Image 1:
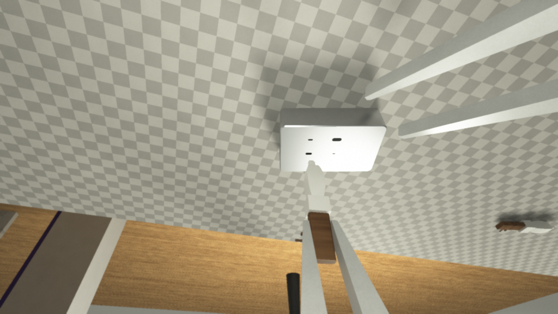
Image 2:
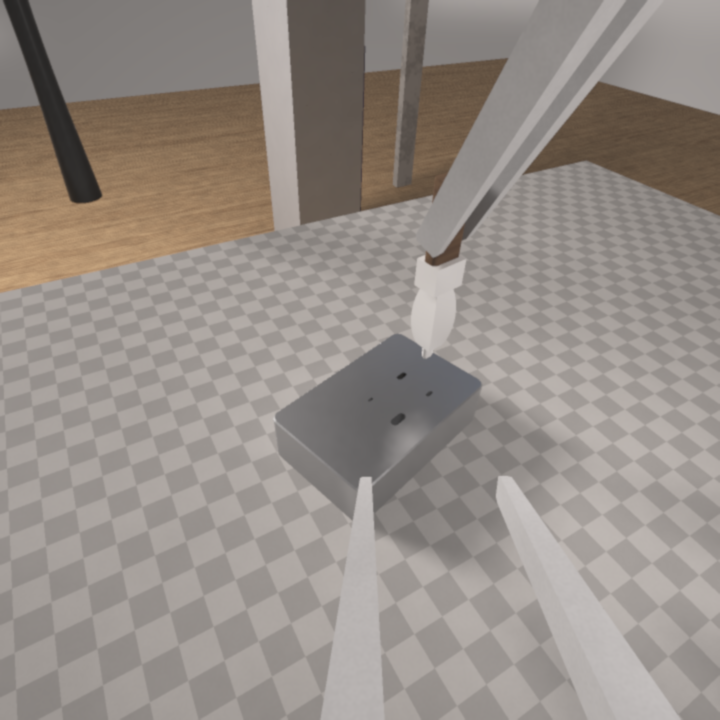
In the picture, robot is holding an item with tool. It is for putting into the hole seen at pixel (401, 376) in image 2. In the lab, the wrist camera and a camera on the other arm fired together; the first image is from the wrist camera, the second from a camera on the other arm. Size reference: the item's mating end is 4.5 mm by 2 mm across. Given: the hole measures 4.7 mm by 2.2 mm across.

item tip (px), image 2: [426, 356]
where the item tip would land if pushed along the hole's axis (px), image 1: [309, 143]
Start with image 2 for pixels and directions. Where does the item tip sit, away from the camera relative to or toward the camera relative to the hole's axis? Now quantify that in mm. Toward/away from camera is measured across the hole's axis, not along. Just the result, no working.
toward, 4.9 mm
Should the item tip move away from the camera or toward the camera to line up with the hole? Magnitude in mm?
away, 4.9 mm
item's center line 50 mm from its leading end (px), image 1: [320, 235]
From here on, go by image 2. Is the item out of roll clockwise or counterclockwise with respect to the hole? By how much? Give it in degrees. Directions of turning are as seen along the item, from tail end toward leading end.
Hard to tell from this view: somewhere between 23° clockwise and 6° counterclockwise. A closer look or another angle would help.
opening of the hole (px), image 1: [308, 153]
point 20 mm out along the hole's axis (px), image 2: [406, 334]
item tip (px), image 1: [311, 161]
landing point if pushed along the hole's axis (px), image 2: [422, 387]
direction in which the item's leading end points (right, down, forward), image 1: [-0.01, -0.73, 0.69]
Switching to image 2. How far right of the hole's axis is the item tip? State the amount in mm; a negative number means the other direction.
8.1
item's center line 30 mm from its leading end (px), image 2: [438, 283]
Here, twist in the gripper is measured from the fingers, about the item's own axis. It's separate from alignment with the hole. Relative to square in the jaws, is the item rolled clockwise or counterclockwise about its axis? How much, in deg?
Unclear from this view: probably between 13° clockwise and 16° counterclockwise. I'd look again from closer, or from another side.
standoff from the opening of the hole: 15.5 mm
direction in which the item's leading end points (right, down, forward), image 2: [-0.02, 0.75, 0.67]
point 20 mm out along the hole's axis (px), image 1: [311, 176]
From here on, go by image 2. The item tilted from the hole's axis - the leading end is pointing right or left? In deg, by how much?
0°
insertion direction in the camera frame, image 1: [-0.01, -0.73, 0.69]
